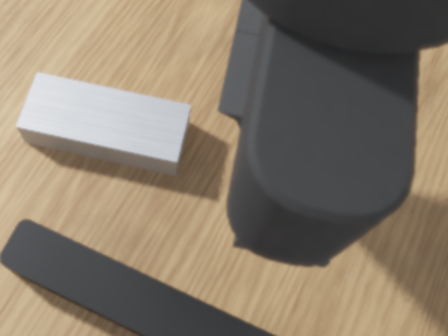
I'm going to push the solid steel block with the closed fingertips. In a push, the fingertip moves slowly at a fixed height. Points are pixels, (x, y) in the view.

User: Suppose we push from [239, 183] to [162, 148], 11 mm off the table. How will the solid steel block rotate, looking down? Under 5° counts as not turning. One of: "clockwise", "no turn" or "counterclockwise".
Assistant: no turn
